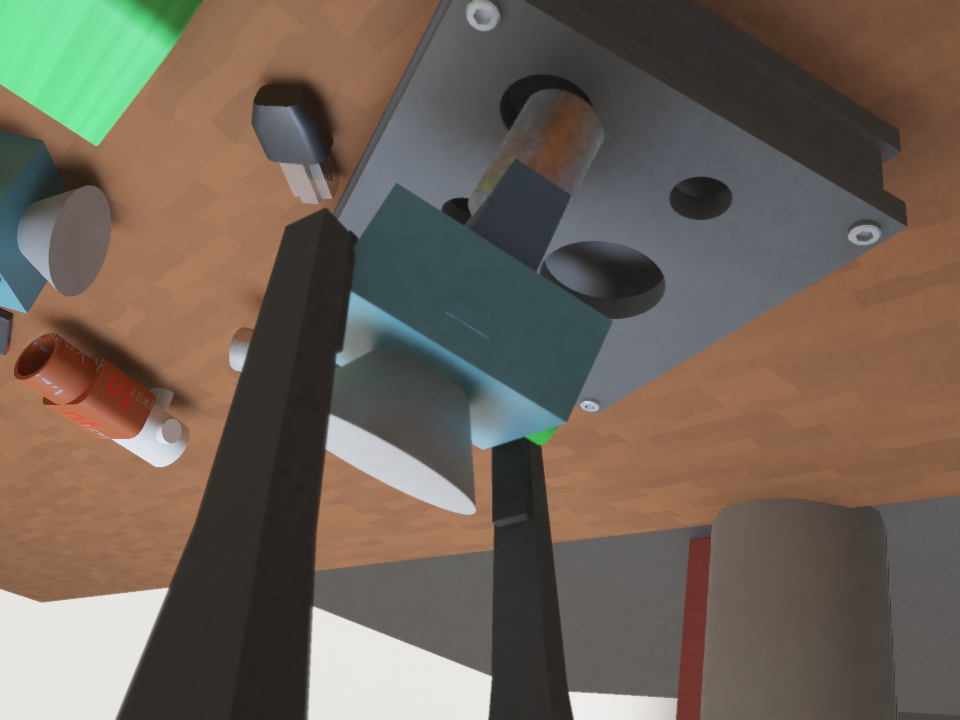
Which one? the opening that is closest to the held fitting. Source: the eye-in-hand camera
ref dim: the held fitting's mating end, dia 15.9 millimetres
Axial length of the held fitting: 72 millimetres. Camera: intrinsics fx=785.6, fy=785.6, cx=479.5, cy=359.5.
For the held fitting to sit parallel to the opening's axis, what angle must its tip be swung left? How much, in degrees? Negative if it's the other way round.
13.9
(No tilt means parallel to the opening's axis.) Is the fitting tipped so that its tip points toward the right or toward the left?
Its tip points toward the right.
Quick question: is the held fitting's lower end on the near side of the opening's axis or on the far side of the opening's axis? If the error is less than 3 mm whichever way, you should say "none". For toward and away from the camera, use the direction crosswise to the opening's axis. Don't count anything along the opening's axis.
near side
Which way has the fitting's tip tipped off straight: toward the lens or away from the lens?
Toward the lens, by 10.2°.
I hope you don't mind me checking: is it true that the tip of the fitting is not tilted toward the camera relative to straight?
No
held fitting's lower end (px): (565, 119)
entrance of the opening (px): (546, 114)
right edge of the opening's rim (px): (592, 124)
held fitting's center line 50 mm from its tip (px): (440, 343)
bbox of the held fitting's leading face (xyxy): [529, 88, 603, 149]
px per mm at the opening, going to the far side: 4.0
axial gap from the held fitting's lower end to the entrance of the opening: 5.1 mm
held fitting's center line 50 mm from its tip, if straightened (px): (516, 343)
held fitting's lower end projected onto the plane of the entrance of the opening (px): (570, 101)
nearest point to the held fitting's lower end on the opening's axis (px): (542, 133)
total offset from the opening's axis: 5.8 mm
